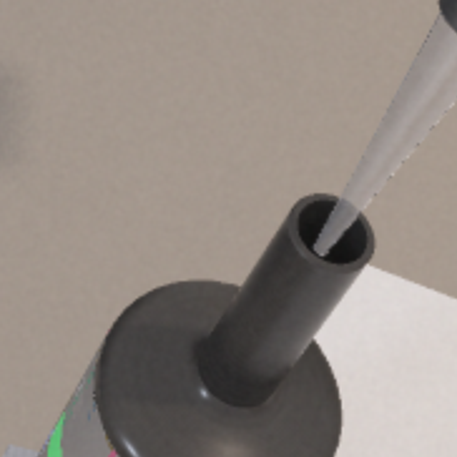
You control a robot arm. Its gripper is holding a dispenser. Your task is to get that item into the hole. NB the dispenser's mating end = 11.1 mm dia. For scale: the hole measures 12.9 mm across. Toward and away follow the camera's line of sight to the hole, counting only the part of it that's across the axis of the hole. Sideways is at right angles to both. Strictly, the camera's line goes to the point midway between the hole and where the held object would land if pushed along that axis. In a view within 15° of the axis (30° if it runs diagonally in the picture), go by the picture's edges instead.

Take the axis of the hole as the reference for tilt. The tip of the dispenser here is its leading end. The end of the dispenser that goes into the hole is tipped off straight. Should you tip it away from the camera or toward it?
away
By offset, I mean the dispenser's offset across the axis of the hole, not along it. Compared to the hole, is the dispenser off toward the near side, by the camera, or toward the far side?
Toward the near side, 9.3 mm.
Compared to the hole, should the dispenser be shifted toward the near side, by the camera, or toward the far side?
Toward the far side, 9.3 mm.
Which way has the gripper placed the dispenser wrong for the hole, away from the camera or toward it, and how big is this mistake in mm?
Toward the camera, 9.3 mm.
